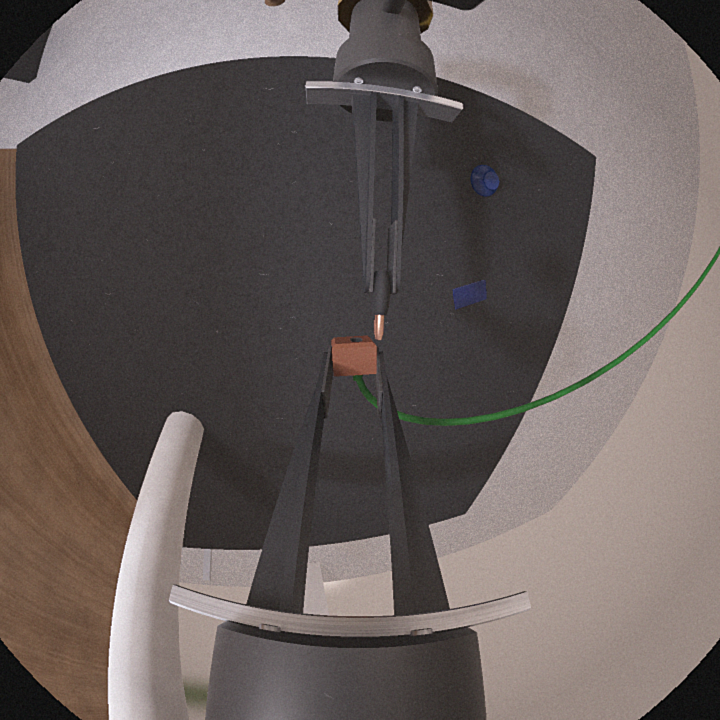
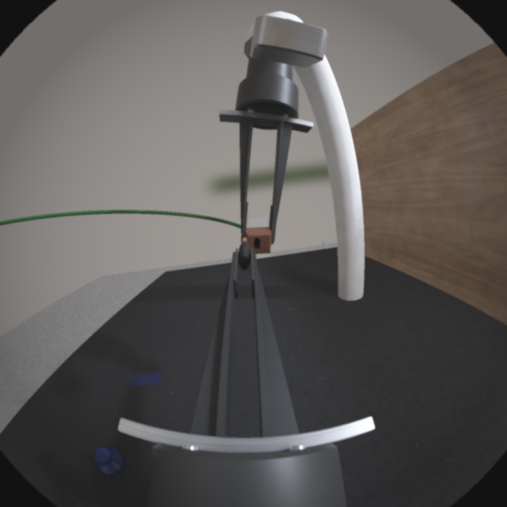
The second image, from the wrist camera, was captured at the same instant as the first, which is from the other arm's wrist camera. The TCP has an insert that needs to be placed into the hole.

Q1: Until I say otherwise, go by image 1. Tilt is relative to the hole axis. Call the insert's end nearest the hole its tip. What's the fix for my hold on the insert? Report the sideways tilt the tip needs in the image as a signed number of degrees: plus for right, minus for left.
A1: 4°
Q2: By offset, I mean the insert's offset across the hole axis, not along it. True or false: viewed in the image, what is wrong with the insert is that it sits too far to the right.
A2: True
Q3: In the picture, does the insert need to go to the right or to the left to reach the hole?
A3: It needs to go to the left.
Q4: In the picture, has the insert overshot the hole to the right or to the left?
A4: It has overshot to the right.
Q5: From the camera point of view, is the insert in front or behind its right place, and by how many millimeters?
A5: In front, 2.5 mm
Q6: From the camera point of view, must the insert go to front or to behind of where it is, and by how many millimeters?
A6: To behind, 2.5 mm
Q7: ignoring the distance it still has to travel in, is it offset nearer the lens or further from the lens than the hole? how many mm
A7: nearer the lens, 2.5 mm
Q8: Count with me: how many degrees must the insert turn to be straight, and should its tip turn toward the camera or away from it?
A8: 5 degrees, away from the camera.
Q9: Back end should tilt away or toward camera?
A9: toward
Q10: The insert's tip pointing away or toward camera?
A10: toward
